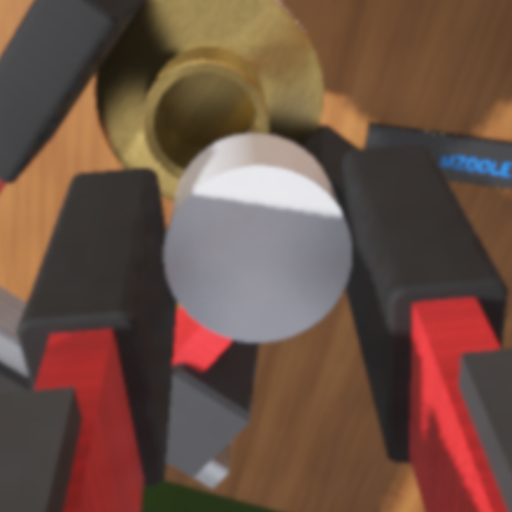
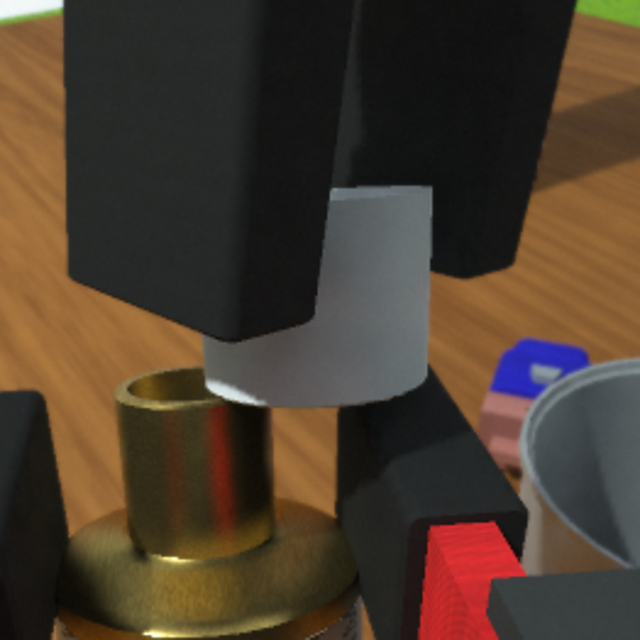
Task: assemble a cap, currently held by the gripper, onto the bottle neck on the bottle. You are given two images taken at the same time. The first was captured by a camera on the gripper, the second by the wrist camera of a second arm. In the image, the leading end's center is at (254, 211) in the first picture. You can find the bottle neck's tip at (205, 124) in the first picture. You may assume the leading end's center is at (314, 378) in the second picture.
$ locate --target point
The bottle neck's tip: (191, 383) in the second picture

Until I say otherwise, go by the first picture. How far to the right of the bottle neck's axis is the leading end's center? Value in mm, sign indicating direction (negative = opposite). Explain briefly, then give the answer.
Leading end at (254, 211), bottle neck at (205, 124)
Gap along the axis ≈ 1.1 mm
Pushed straight on, it lands at (254, 209)
Its miss has a component of 47.3 px to the right
Scale that way ≈ 7.08 px/mm
Offset = 47.3 / 7.08 = 6.7 mm
=> 6.7
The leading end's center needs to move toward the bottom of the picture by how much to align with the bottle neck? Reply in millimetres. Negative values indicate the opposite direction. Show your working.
Leading end at (254, 211), bottle neck at (205, 124)
Gap along the axis ≈ 1.1 mm
Pushed straight on, it lands at (254, 209)
Its miss has a component of 85.2 px toward the bottom of the picture
Scale that way ≈ 6.87 px/mm
Offset = 85.2 / 6.87 = 12.4 mm
=> -12.4
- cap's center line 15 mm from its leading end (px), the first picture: (257, 248)
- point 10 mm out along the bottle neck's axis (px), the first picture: (203, 140)
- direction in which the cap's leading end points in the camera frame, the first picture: [-0.04, -0.33, 0.94]
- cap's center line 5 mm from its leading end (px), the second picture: (313, 330)
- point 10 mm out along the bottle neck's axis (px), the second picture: (185, 293)
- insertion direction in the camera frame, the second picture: [0.07, 0.93, 0.35]
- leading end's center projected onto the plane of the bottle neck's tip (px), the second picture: (314, 388)
